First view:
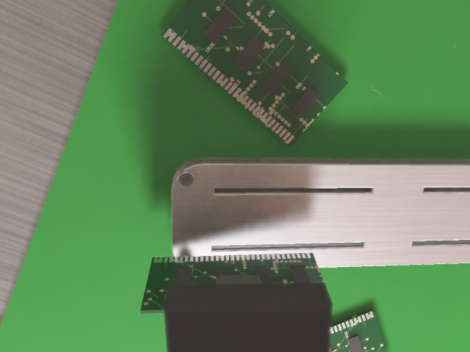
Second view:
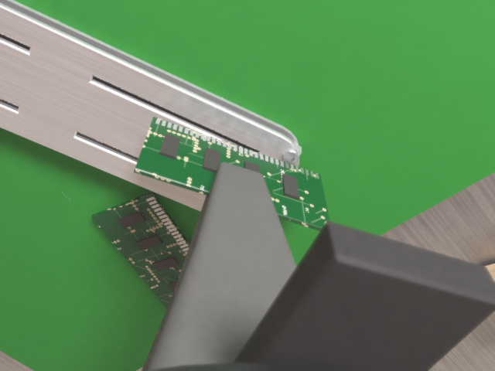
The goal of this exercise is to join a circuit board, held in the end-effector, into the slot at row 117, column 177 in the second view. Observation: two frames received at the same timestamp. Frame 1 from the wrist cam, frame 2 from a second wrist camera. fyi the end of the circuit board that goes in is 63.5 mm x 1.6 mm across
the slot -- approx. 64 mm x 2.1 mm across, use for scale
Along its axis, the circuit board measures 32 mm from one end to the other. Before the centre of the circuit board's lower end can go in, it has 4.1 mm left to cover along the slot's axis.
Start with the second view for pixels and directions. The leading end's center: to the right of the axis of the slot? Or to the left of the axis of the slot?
right
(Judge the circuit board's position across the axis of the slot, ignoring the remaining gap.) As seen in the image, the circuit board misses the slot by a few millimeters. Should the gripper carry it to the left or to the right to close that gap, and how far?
To the left, 24.1 mm
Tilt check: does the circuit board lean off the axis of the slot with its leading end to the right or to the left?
left
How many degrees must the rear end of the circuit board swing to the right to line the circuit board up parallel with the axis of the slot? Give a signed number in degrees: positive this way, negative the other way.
-5
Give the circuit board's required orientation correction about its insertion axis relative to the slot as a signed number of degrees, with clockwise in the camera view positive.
3°
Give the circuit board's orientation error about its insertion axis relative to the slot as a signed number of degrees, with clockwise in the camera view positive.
-3°
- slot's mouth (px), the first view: [290, 246]
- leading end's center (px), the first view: [233, 256]
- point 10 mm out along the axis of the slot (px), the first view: [296, 259]
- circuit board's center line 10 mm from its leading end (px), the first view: [234, 270]
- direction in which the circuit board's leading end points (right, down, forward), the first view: [-0.05, -0.37, 0.93]
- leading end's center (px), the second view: [239, 147]
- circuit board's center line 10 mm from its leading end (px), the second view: [238, 163]
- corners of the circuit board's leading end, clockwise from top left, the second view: [156, 117], [317, 172], [315, 176], [155, 121]
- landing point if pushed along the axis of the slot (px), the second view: [240, 142]
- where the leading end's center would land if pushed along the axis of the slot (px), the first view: [231, 251]
